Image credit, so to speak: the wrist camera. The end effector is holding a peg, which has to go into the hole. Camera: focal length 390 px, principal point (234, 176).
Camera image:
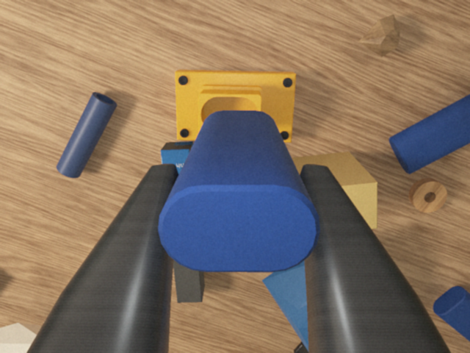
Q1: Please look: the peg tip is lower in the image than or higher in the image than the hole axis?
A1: Higher
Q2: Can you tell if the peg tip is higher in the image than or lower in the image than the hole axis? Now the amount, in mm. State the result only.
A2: 7 mm higher
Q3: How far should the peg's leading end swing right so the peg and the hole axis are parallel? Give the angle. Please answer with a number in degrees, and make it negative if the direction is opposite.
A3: 1
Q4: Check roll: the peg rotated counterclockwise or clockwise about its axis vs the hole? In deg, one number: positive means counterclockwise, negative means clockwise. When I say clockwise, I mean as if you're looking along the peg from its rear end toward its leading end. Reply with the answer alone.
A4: 1
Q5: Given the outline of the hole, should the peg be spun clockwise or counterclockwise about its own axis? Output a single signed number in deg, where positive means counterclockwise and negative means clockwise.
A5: -1
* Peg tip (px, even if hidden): (239, 132)
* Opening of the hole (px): (229, 115)
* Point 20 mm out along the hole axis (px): (228, 122)
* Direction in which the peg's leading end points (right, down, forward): [0.01, -0.32, 0.95]
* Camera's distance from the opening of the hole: 23.9 cm
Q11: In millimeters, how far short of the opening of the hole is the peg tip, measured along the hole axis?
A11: Hard to tell from nearly end-on: probably 71 to 96 mm. A look from the side would help.
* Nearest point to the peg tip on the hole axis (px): (223, 149)
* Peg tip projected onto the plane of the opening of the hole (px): (240, 103)
